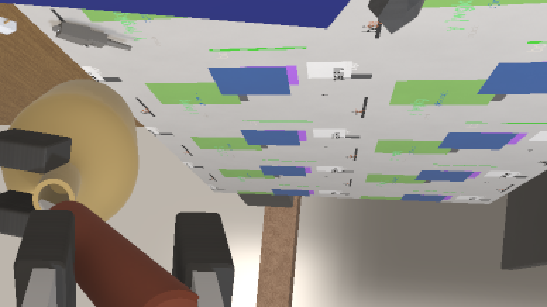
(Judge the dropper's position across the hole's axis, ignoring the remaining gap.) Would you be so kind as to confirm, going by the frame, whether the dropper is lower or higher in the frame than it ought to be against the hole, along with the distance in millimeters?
Higher, 3.1 mm

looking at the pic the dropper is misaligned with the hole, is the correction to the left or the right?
to the right

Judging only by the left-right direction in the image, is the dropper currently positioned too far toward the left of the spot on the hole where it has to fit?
Yes

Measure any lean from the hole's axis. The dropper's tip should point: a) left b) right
b
